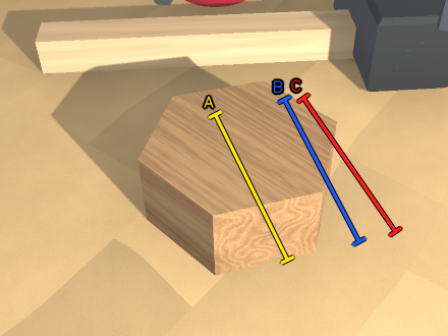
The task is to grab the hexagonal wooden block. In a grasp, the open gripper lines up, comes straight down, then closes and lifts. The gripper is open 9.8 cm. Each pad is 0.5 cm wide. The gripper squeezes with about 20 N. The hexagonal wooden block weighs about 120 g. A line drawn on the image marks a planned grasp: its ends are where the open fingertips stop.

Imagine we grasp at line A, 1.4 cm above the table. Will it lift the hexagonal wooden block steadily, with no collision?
Yes
